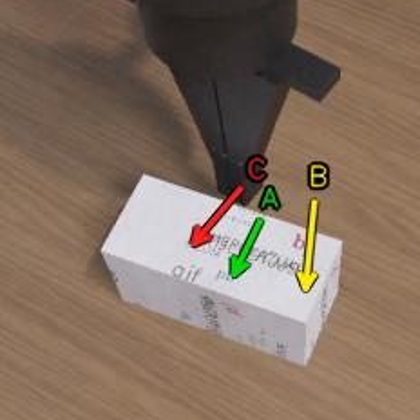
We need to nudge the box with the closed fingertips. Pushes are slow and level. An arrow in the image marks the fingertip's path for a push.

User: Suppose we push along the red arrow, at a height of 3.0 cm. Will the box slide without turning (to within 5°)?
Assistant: No
